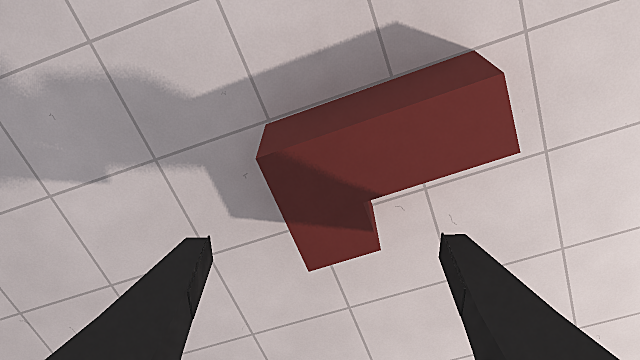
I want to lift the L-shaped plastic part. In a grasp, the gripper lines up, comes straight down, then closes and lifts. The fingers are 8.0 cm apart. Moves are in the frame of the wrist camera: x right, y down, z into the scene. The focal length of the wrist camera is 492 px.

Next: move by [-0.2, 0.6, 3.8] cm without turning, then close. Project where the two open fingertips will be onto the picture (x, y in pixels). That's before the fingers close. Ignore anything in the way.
[226, 248] and [413, 246]

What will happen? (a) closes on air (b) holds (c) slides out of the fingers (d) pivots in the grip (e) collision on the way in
c
